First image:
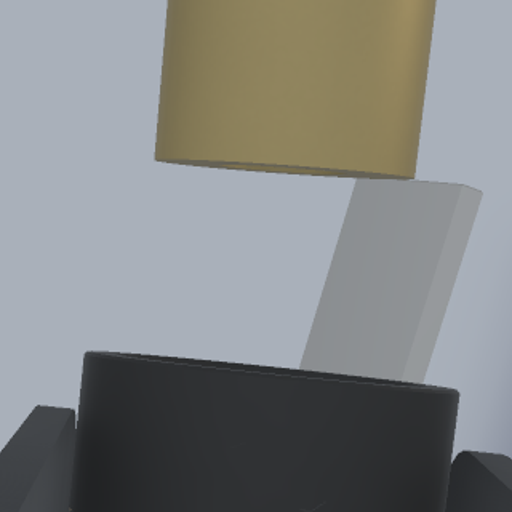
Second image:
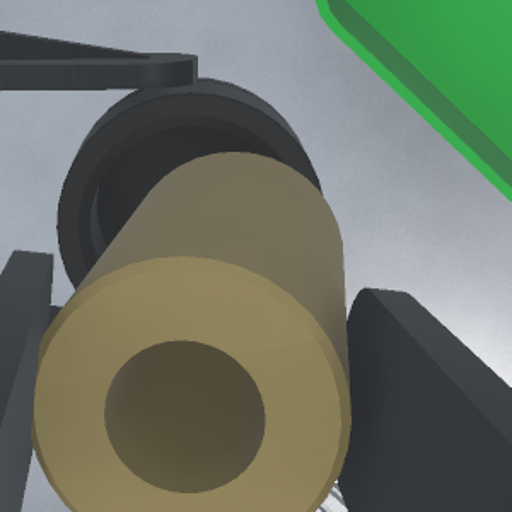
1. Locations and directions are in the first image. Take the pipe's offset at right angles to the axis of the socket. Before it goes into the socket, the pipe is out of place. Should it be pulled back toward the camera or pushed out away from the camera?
Pulled back
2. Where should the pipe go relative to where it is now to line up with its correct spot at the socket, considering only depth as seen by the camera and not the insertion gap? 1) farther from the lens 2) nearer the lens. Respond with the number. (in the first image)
2
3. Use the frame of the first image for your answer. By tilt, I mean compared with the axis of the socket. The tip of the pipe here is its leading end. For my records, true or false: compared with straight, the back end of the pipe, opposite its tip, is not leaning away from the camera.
True
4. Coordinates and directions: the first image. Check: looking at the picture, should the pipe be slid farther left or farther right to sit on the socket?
Farther right
